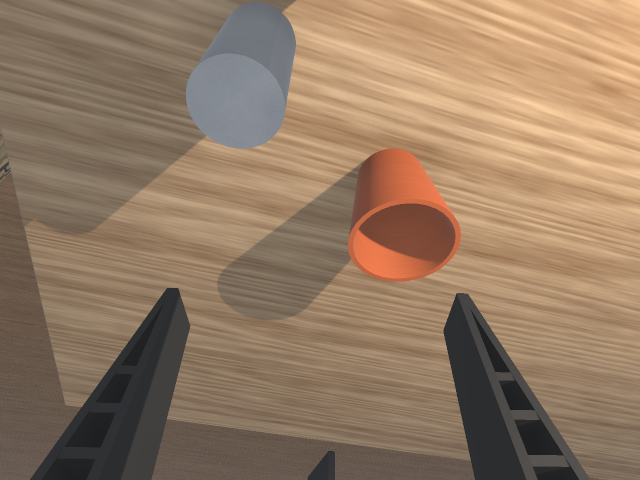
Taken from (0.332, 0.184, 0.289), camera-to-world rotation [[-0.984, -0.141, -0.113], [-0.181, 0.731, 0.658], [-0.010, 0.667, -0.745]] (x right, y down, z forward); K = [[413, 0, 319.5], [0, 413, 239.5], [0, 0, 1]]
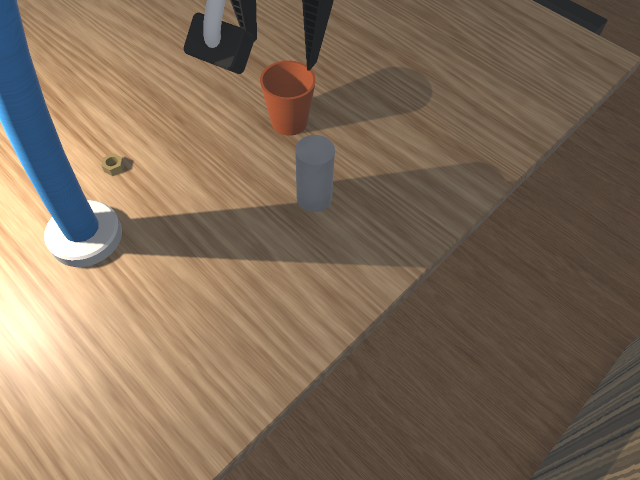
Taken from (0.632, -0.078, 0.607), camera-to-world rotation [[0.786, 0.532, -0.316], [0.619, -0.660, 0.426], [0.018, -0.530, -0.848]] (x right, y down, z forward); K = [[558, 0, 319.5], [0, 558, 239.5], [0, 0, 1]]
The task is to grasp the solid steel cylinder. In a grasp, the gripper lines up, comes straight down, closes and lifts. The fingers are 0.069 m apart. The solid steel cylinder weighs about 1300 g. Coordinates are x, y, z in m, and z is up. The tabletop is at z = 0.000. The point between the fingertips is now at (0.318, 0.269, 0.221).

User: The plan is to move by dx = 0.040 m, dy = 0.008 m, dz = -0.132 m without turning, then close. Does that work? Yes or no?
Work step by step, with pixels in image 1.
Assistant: Open fingertips: (170, 99) and (307, 102)
Their height above the table: 0.088 m
Way in: clear.
The fingers overlap it by 0.009 m from their tips.
Width at the pads: 0.047 m
Once gripped, the pads press on it head-on.
Weight: about 1300 g
Center of mass: (249, 68), 0.002 m horizontally from the middle of where it's gripped
The pads can hold that.
Answer: Yes

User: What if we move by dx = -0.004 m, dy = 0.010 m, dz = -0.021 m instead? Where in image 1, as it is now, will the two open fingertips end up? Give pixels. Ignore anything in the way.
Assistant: (216, 276) and (435, 280)

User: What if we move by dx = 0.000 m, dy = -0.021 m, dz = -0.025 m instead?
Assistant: (205, 186) and (459, 191)

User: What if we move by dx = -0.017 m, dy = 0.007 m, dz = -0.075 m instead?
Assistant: (274, 179) and (442, 182)

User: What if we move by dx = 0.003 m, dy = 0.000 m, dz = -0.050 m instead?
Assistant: (210, 193) and (408, 197)

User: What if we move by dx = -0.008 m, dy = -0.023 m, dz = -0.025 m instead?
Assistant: (234, 187) and (488, 192)

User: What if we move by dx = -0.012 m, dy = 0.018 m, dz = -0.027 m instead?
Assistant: (241, 282) and (443, 285)

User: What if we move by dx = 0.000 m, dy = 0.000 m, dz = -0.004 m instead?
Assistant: (188, 297) and (446, 302)

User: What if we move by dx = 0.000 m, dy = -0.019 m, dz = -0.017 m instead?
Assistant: (198, 211) and (463, 216)
